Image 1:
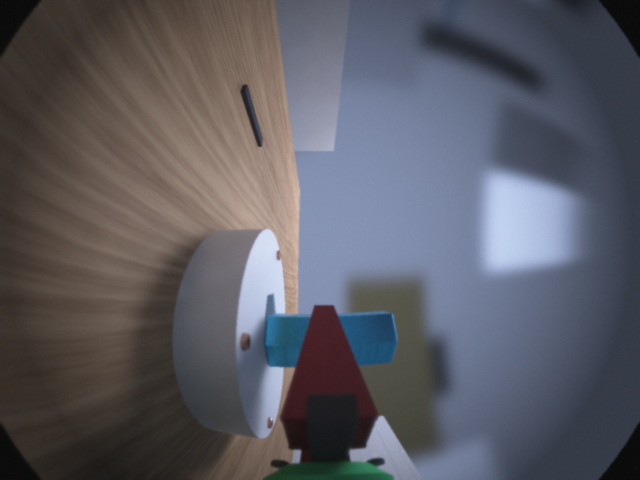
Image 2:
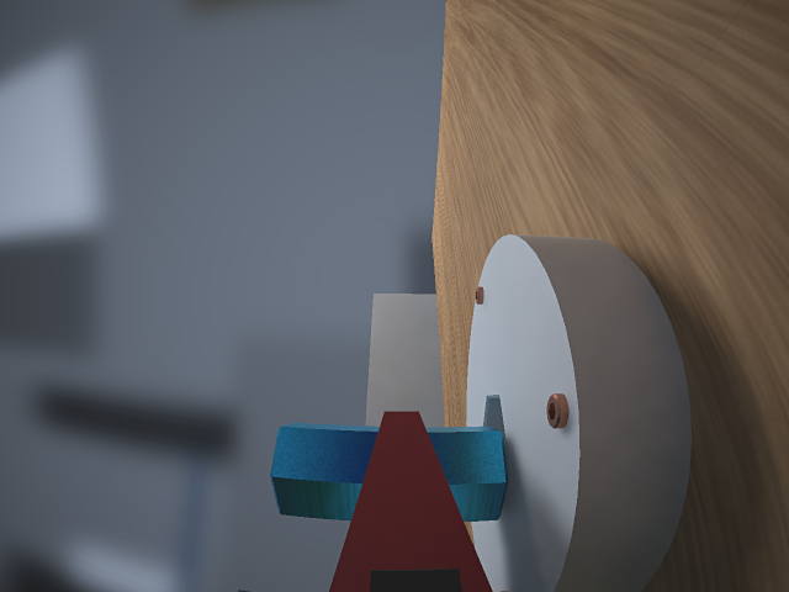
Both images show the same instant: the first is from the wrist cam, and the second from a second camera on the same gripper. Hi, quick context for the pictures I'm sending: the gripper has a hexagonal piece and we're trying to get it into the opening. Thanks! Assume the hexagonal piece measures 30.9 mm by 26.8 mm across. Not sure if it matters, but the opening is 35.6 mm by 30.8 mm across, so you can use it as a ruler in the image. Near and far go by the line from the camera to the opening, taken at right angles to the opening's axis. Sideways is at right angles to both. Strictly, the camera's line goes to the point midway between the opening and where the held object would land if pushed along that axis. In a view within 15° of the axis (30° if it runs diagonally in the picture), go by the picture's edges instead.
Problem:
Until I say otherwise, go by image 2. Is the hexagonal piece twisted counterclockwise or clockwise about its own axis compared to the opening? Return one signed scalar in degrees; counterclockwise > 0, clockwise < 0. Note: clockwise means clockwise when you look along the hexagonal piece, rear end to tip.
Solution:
-1

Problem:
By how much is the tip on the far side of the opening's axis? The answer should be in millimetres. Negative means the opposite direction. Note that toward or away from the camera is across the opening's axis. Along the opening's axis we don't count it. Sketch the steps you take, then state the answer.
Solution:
Image 2: tip at (496, 471), opening at (492, 443)
Image 1: tip at (269, 339), opening at (270, 320)
Let g be the gap along the axis, d the offset away from image 2's camera, and s the offset downward in image 2
s ≈ 9.2 mm
In image 2 it looks -1.1 mm out along the axis: 0.97 g + 0.23 d - 0.01 s = -1.1
In image 1 it looks 9.9 mm across the axis (down is positive): -0.97 d - 0.22 s = 9.9
Solving: g = 1.9 mm, d = -12.3 mm
So: -12.3

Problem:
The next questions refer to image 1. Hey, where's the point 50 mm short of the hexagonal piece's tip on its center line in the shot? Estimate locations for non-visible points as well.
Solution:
(363, 337)

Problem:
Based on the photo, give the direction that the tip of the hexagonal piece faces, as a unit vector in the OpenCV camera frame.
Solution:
[-1.00, 0.01, -0.03]

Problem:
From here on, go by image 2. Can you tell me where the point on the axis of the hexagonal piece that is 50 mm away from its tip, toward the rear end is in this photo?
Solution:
(330, 470)

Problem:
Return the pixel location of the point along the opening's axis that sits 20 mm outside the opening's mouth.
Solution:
(433, 444)

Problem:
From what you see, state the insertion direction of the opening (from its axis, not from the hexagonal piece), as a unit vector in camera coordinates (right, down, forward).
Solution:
[1.00, 0.01, -0.01]

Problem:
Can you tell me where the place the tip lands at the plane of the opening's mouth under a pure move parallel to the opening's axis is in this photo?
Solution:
(502, 470)

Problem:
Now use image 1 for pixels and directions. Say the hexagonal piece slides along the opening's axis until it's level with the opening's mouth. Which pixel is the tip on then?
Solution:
(266, 338)

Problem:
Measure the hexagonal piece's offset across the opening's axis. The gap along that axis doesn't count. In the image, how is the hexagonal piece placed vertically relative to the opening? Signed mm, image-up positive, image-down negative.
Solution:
-10.4 mm

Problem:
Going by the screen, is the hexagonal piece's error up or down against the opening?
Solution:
The error is down on the screen.
